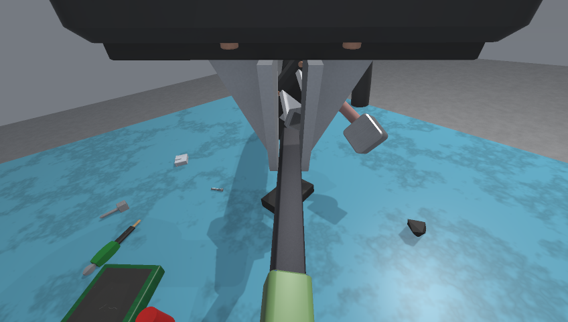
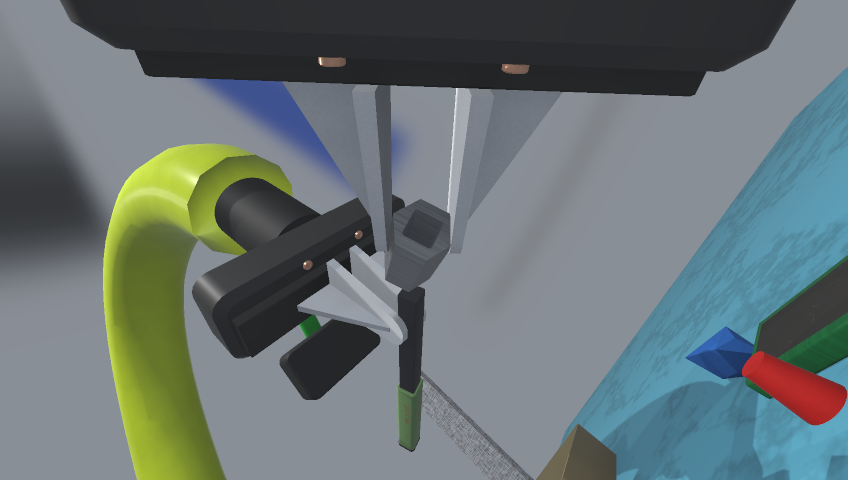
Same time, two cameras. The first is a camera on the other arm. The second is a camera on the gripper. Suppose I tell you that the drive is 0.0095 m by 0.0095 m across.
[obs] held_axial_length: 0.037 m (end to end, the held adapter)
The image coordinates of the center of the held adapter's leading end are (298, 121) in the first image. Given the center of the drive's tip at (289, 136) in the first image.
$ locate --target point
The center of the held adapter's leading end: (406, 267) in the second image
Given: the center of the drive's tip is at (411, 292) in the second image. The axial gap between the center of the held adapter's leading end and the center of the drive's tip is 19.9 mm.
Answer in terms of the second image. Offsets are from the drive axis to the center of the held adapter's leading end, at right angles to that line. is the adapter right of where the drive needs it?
no

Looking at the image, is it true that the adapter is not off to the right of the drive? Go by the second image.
Yes

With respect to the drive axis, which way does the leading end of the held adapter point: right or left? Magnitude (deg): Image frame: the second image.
Left, 8°

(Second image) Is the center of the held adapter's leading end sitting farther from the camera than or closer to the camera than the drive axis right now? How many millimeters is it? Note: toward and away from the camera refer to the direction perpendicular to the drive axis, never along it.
Closer, 5.4 mm

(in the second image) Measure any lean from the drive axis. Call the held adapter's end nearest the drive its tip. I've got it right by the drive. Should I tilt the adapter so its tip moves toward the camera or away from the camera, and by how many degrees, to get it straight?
Tip toward the camera, 29°
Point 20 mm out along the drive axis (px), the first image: (290, 119)
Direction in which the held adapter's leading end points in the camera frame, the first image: [-0.31, 0.22, -0.93]
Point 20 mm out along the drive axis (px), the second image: (411, 258)
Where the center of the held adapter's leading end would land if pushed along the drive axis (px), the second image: (406, 301)
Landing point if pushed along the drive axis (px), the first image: (299, 139)

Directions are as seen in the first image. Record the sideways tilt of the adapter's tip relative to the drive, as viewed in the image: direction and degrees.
Left, 15°

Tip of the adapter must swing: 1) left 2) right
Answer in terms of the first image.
2
